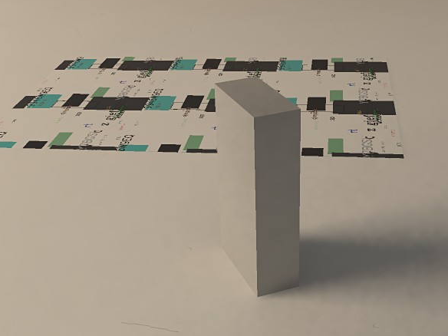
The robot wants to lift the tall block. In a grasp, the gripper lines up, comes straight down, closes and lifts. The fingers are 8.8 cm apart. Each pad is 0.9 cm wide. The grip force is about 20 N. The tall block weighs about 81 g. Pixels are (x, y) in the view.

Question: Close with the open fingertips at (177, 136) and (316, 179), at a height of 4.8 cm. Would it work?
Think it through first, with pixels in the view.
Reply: Way in: clear.
The fingers overlap it by 4.2 cm from their tips.
They only catch its edge, so the first finger pushes it aside.
Answer: No.
